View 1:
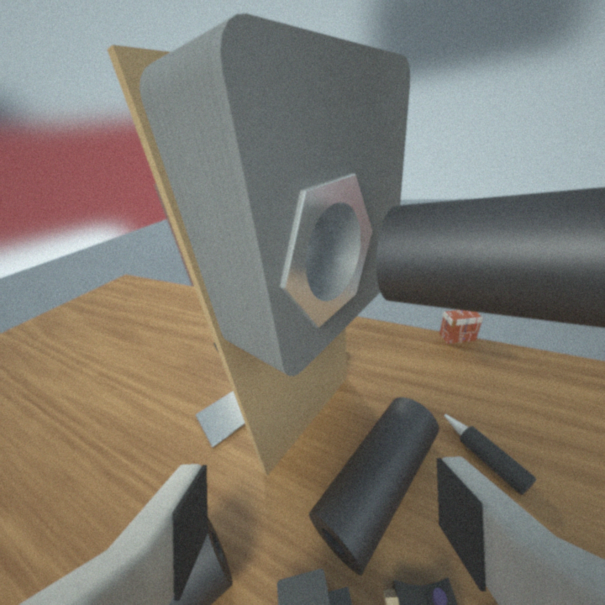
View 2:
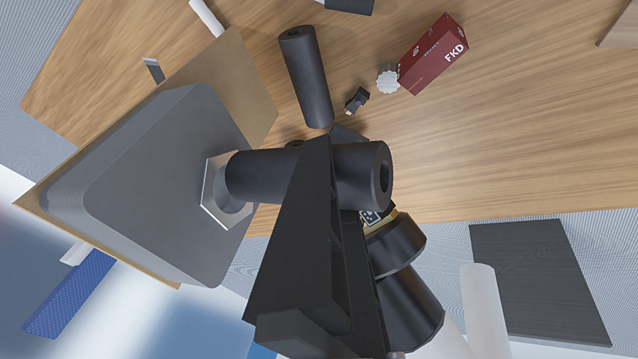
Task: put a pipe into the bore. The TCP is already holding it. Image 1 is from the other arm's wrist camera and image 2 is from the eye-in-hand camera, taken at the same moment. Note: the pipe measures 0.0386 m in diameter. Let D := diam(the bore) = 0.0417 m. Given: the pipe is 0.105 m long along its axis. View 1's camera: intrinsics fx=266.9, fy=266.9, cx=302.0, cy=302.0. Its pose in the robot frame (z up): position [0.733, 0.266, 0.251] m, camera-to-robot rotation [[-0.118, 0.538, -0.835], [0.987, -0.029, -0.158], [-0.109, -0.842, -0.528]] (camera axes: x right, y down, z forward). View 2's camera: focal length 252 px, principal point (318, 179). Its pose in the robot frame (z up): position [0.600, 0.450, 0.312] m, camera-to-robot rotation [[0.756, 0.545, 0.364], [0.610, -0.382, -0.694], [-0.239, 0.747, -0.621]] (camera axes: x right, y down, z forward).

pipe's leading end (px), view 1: (394, 254)
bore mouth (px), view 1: (336, 254)
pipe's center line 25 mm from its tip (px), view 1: (464, 256)
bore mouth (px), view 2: (232, 188)
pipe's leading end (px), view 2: (246, 176)
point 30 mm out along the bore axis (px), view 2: (263, 187)
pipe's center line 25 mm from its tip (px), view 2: (271, 176)
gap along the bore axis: 20.5 mm
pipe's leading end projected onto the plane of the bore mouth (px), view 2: (225, 177)
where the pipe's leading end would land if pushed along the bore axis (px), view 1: (351, 247)
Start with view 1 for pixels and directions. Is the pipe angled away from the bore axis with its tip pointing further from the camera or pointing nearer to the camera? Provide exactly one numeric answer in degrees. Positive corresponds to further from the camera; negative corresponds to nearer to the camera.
-1
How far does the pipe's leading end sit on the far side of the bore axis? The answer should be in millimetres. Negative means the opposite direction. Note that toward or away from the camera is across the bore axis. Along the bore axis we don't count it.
11.6
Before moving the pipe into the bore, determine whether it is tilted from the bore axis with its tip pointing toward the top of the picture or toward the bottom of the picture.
down
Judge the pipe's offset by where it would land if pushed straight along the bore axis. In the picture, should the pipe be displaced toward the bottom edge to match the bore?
Yes
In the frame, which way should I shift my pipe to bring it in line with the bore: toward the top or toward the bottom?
bottom
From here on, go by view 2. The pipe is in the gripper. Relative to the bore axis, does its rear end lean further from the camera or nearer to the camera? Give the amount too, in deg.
8° nearer
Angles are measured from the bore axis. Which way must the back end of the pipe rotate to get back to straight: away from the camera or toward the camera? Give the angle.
Away from the camera, 8°
